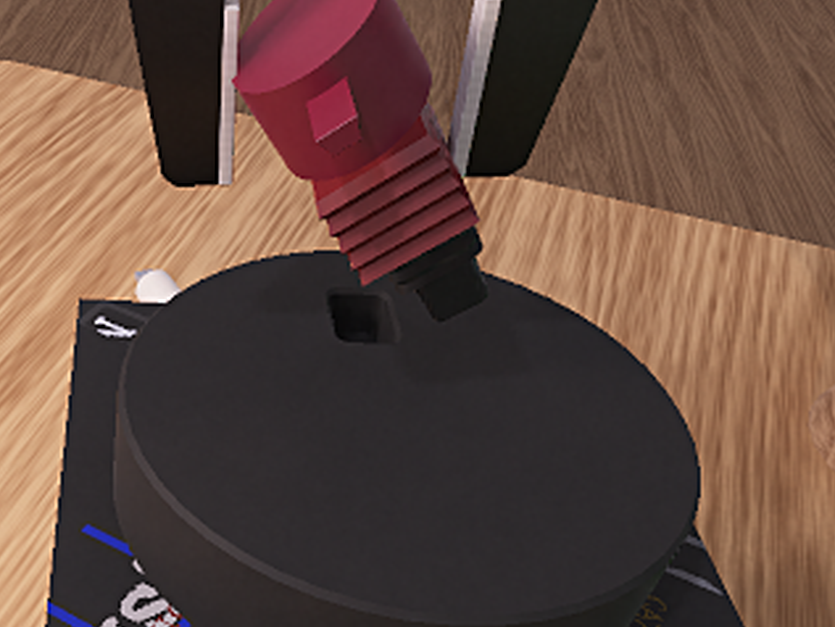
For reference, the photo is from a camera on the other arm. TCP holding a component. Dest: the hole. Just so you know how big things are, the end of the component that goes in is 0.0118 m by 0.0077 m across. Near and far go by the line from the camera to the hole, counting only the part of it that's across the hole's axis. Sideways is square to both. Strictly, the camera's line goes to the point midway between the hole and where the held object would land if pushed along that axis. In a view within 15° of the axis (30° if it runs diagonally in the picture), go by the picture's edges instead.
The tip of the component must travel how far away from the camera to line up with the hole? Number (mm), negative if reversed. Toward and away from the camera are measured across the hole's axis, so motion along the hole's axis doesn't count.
+8

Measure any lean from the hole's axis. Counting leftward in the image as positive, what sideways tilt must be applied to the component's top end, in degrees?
-37°

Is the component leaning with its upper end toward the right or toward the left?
Its upper end is leaning toward the left.

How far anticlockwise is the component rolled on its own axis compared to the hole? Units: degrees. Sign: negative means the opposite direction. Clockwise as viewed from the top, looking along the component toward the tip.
0

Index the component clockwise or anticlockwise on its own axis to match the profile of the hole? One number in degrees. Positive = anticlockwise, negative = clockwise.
0

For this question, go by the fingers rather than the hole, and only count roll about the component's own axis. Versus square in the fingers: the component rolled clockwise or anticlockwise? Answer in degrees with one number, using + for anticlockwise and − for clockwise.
0

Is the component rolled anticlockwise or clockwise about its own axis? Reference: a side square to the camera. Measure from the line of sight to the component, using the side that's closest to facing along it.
clockwise
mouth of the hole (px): [362, 314]
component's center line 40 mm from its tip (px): [311, 40]
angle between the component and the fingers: 34°
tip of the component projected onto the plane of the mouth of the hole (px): [430, 361]
